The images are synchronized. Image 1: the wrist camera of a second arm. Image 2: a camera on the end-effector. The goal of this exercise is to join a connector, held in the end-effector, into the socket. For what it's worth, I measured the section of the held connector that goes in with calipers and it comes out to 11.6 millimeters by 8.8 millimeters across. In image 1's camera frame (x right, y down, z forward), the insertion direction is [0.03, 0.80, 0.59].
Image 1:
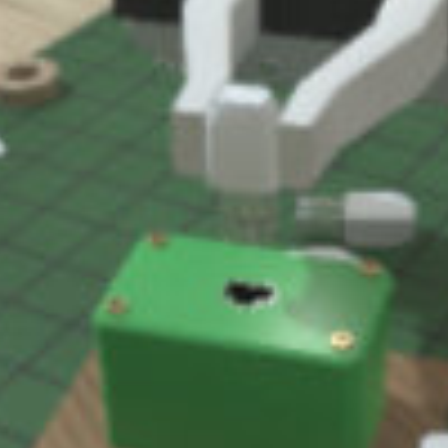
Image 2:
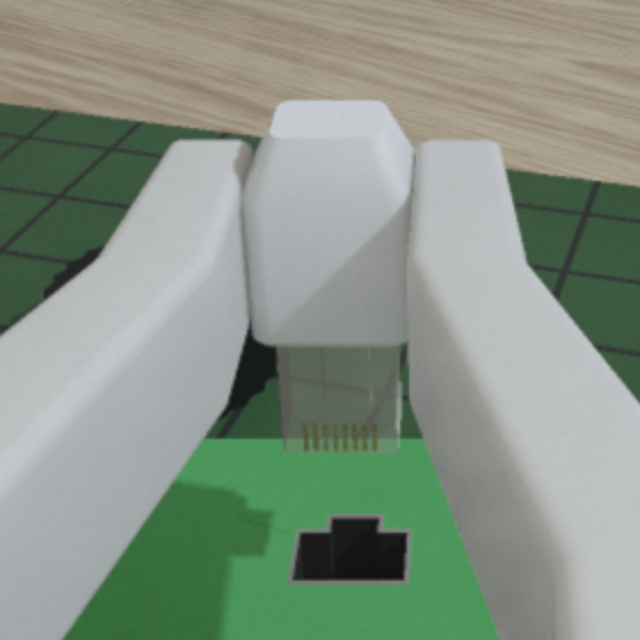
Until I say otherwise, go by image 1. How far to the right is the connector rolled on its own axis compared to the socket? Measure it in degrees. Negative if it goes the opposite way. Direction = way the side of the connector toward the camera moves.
0

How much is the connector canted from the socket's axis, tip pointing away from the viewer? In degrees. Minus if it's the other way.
0

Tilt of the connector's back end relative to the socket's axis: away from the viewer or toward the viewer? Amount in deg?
0°

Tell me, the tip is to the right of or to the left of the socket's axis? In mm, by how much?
Right, 0.1 mm
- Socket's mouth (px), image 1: (248, 292)
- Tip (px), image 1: (247, 234)
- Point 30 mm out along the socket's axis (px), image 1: (246, 185)
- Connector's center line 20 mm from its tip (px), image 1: (245, 160)
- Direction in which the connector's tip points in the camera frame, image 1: [0.03, 0.80, 0.59]
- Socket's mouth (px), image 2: (351, 556)
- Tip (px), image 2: (344, 433)
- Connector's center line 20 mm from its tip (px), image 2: (336, 270)
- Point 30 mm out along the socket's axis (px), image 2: (339, 328)
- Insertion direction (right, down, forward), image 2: [0.00, 0.92, 0.39]
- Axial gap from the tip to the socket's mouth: 16.8 mm
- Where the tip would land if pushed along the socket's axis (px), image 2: (350, 555)
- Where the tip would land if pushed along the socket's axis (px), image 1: (249, 292)
